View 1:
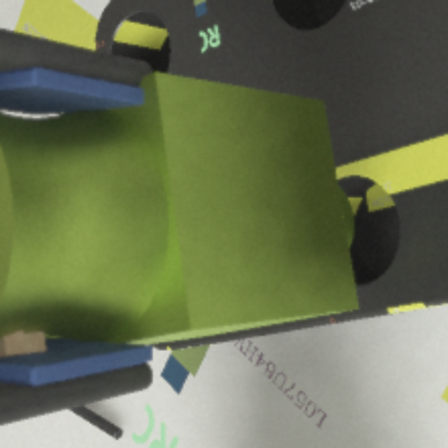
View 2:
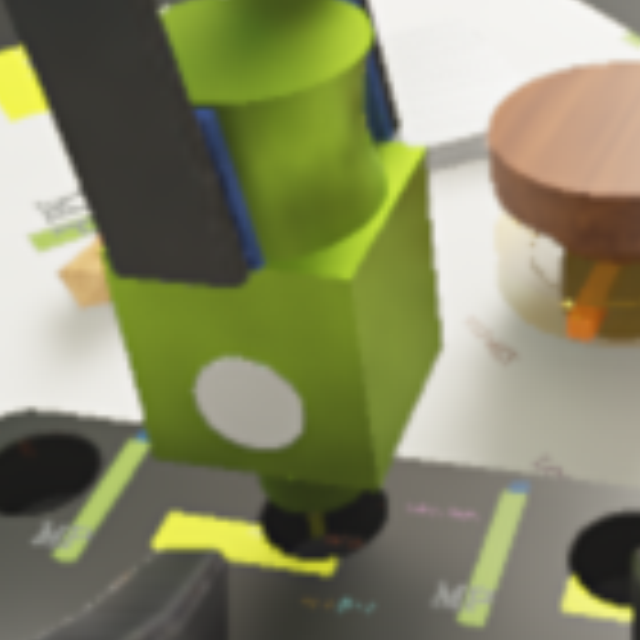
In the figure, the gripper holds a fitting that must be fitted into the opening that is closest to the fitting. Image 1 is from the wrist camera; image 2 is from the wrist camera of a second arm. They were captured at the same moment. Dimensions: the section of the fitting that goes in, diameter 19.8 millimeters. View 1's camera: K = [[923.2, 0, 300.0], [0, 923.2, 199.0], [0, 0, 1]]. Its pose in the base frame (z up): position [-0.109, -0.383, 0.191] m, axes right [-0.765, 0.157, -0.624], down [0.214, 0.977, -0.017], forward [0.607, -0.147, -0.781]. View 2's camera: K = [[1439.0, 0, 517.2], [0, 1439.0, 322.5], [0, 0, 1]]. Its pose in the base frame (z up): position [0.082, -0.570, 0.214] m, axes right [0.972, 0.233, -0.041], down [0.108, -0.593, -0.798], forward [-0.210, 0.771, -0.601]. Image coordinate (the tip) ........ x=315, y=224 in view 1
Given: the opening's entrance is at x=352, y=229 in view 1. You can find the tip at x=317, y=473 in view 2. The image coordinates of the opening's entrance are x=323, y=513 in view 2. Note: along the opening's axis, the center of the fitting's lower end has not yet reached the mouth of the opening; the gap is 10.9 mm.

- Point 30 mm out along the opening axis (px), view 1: x=255, y=231
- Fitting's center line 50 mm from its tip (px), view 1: x=117, y=225
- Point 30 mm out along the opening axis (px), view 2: x=300, y=381
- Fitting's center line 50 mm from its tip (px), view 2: x=275, y=228
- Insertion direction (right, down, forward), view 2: [0.04, 0.80, 0.60]
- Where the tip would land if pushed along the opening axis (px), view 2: x=325, y=519
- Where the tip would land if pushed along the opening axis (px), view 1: x=347, y=224
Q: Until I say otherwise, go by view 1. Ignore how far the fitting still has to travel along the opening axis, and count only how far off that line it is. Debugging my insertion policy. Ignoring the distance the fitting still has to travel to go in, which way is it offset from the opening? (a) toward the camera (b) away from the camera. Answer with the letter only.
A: b
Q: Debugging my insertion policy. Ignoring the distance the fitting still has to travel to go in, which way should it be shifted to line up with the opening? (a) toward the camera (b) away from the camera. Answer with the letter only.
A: a
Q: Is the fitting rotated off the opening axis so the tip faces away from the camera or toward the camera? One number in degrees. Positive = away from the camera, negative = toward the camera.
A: 0
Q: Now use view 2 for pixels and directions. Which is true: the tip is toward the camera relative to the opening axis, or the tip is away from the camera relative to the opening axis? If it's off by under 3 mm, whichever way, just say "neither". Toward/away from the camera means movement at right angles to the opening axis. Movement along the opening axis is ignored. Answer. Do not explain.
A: neither
